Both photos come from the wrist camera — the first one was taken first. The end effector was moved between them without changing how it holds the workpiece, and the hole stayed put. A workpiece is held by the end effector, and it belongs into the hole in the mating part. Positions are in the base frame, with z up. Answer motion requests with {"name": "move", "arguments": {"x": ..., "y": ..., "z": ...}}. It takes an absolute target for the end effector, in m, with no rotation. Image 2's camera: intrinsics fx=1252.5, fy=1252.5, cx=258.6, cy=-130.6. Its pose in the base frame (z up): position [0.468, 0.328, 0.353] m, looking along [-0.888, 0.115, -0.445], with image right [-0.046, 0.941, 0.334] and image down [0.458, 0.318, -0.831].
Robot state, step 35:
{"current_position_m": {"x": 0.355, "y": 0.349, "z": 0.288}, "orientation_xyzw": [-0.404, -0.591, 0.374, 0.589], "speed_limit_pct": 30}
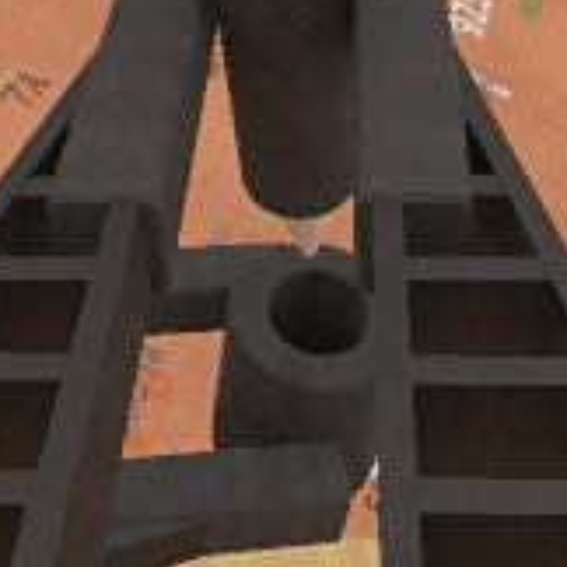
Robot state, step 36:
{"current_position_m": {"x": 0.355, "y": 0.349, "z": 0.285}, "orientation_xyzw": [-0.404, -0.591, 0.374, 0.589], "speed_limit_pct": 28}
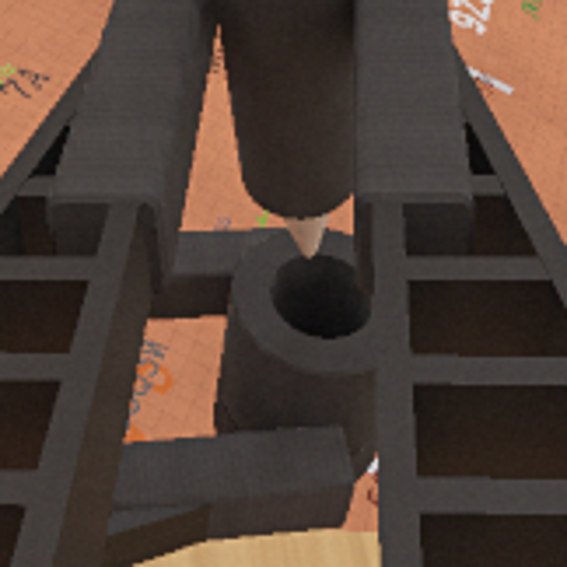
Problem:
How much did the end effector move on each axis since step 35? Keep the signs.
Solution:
{"x": 0.000, "y": 0.000, "z": -0.003}
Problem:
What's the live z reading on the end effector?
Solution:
0.285
